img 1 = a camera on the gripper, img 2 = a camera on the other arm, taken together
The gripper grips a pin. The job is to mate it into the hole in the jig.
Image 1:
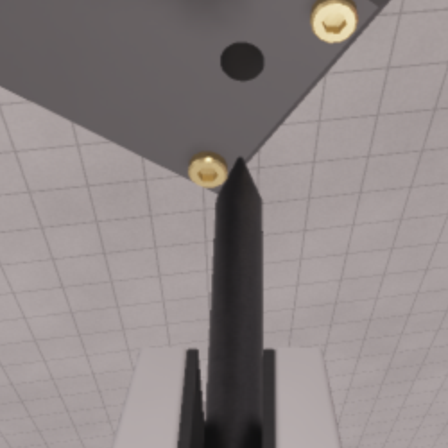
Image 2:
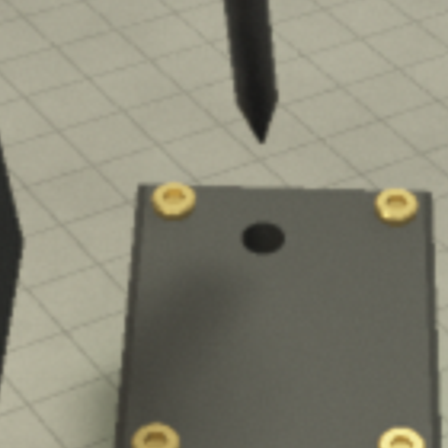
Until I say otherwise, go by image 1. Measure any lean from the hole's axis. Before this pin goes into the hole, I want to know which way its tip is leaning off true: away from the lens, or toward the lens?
Away from the lens

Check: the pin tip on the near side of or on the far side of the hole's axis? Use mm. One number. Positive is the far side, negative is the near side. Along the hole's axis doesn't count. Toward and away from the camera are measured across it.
-0.6
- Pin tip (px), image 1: [240, 159]
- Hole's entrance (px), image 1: [242, 62]
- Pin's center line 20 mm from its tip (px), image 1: [237, 272]
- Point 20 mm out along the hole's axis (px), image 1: [239, 166]
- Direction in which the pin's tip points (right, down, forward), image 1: [0.00, -0.82, 0.57]
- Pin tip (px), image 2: [261, 141]
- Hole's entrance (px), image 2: [263, 238]
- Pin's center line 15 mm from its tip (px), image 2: [253, 64]
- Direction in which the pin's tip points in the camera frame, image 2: [0.00, 0.68, 0.73]
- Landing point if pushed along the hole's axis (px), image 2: [259, 239]
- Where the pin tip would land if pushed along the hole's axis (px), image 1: [242, 58]

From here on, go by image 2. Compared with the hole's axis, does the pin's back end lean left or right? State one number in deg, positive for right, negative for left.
-5

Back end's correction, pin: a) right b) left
a
